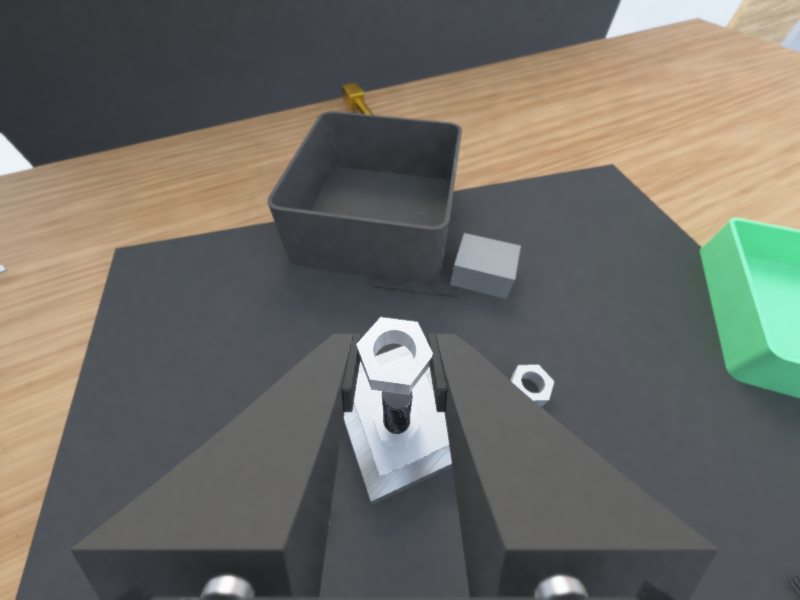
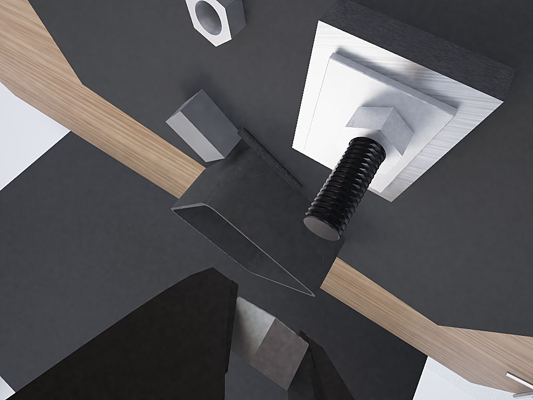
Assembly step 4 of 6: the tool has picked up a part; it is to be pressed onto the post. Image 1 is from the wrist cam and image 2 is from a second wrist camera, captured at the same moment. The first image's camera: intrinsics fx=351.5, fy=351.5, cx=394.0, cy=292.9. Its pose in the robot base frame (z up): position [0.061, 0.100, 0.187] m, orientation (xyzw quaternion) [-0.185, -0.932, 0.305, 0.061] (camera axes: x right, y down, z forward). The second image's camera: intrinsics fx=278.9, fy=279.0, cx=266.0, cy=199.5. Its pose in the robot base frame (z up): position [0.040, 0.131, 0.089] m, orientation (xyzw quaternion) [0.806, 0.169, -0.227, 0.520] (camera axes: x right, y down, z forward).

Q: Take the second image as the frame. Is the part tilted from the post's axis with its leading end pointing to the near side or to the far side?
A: far side
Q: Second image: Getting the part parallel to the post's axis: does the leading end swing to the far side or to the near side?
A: near side
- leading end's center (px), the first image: (394, 362)
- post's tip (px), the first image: (397, 394)
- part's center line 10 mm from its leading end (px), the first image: (394, 349)
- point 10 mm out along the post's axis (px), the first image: (397, 383)
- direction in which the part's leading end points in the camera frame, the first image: [-0.02, 0.52, 0.85]
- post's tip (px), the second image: (320, 229)
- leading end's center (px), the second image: (270, 321)
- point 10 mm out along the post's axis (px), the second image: (302, 258)
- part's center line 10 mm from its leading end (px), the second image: (248, 360)
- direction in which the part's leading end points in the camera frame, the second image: [0.53, -0.73, 0.43]
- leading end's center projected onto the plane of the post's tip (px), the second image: (323, 231)
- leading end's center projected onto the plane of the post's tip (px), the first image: (394, 394)
